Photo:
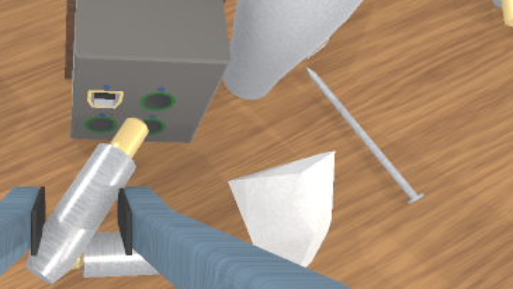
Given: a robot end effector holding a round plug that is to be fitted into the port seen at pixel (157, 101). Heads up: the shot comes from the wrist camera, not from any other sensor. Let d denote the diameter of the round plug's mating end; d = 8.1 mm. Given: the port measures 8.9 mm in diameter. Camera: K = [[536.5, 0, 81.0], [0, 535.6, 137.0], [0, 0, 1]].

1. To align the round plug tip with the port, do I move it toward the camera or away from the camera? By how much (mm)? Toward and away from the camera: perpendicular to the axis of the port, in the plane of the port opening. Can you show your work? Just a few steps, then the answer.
Tip at (139, 123), port at (157, 101)
Gap along the axis ≈ 4.0 mm
Pushed straight in, it lands at (138, 112)
Its miss has a component of 9.8 px away from the camera
Scale that way ≈ 1.63 px/mm
Offset = 9.8 / 1.63 = 6.0 mm
Answer: Toward, 6.0 mm
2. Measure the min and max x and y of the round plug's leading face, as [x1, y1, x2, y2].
[131, 117, 146, 129]
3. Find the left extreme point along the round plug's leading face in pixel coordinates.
(131, 119)
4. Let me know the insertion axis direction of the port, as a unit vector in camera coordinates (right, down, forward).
[0.02, -0.89, 0.46]
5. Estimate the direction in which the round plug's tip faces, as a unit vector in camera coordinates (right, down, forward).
[0.53, -0.75, 0.38]
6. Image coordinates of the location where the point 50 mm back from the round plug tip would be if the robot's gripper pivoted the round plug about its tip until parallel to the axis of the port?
(144, 284)
